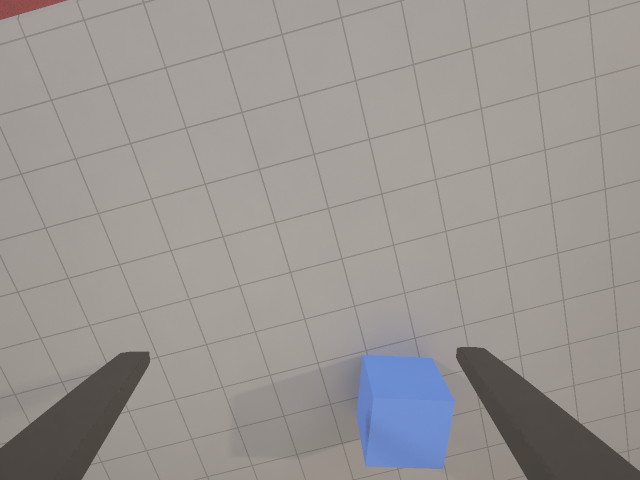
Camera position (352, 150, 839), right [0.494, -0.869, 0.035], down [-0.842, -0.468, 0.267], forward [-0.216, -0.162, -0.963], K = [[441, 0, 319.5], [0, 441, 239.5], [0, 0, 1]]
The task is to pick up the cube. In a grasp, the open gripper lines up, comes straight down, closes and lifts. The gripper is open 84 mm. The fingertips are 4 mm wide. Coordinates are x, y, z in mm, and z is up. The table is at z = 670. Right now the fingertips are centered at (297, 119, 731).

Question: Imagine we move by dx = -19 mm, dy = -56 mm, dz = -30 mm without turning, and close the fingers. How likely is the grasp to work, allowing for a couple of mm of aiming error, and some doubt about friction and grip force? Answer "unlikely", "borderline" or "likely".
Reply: borderline

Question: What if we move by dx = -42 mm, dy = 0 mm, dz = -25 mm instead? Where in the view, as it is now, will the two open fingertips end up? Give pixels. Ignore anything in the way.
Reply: (123, 415) and (365, 410)

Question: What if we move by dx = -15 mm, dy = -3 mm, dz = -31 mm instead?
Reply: (171, 347) and (411, 344)
